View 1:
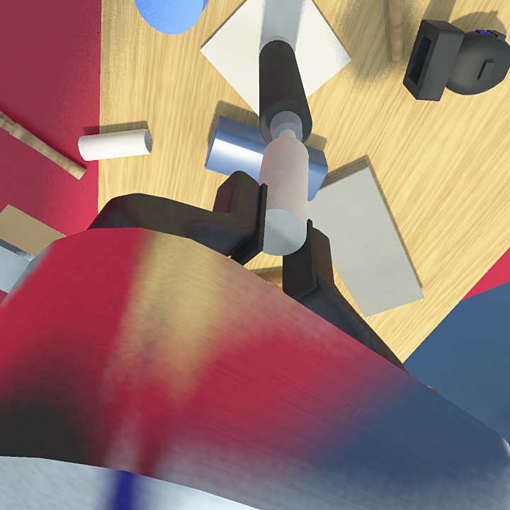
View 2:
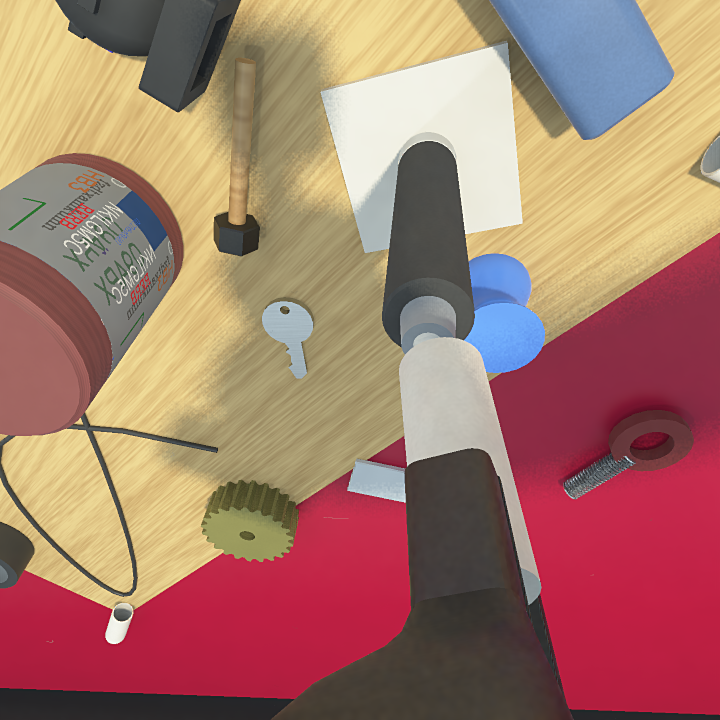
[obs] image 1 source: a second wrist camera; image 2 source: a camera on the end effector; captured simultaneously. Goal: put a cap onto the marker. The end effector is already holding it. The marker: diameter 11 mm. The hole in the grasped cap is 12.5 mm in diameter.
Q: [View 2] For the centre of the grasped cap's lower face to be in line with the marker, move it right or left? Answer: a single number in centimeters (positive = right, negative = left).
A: -0.22
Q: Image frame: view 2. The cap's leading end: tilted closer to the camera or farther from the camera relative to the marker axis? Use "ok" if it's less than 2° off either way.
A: closer
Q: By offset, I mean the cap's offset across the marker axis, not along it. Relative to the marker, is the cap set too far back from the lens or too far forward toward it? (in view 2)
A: Too far forward toward the lens, 1.8 mm.
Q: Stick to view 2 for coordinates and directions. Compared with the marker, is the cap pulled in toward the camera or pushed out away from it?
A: Pulled in
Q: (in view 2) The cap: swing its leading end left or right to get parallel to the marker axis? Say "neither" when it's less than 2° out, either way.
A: right
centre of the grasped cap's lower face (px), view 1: (285, 157)
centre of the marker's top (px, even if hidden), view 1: (288, 144)
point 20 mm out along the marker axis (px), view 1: (292, 176)
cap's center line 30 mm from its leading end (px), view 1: (279, 212)
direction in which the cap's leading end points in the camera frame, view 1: [0.12, -0.65, 0.75]
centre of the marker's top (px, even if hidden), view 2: (428, 363)
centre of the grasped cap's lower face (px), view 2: (440, 368)
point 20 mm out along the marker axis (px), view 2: (428, 447)
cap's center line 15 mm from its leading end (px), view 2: (452, 436)
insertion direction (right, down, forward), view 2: [0.09, -0.62, 0.78]
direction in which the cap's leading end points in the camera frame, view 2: [-0.01, -0.67, 0.75]
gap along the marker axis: 0.37 cm
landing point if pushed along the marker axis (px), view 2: (440, 355)
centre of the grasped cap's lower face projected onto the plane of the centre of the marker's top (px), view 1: (285, 152)
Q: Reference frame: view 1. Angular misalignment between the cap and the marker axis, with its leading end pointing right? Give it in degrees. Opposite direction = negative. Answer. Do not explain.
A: 6
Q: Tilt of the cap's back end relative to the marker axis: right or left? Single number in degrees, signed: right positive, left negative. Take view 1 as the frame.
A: -6
